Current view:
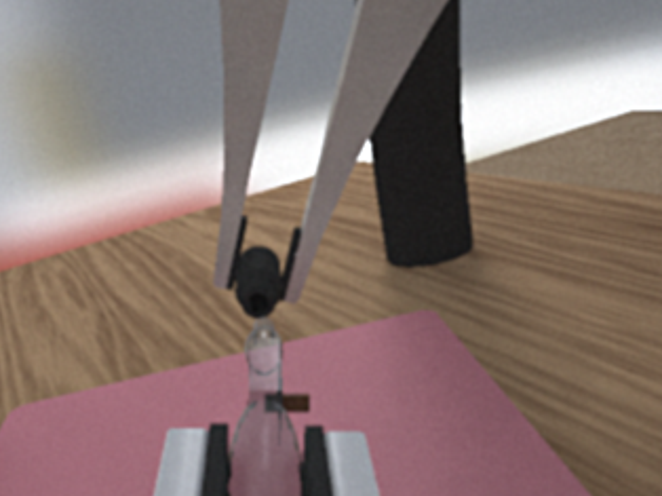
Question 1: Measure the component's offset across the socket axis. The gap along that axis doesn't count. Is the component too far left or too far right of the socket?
right
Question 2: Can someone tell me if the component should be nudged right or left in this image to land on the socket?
It should be nudged left.
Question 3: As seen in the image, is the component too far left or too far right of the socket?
Too far right
